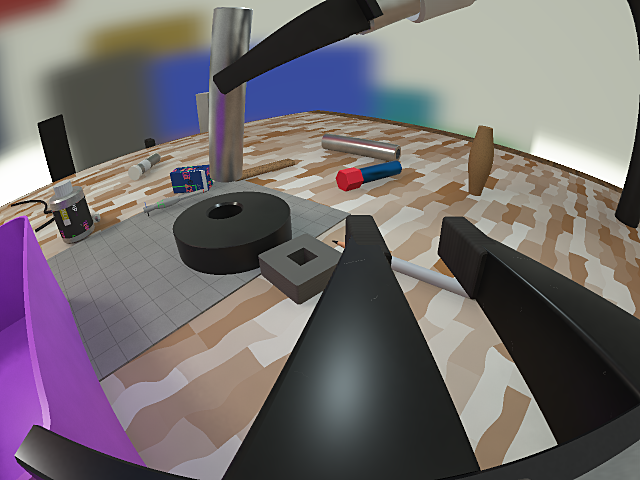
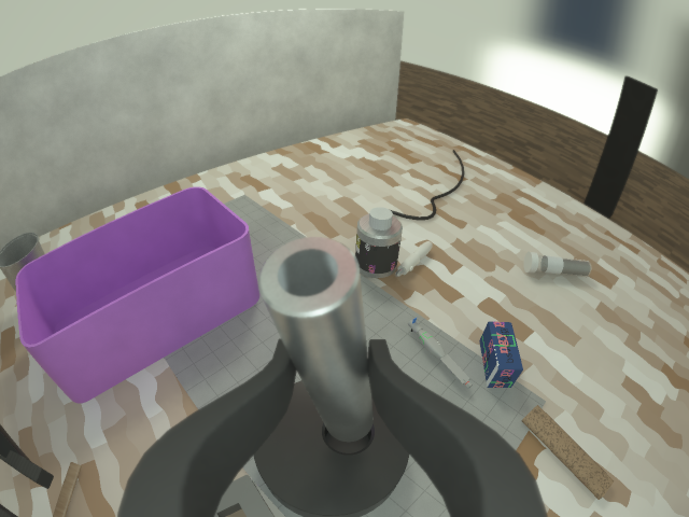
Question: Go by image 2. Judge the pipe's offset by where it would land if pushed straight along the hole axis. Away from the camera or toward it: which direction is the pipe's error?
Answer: Toward the camera.
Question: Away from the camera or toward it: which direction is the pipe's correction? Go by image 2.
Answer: Away from the camera.
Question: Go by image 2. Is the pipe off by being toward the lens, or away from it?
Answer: Toward the lens, 6.3 mm.
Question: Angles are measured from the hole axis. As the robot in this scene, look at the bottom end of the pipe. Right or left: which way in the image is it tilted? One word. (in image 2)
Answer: right
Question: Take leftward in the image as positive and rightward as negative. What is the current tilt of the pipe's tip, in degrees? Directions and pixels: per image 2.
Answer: -6°
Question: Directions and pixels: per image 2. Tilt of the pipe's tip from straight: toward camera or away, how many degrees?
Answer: Away, 9°
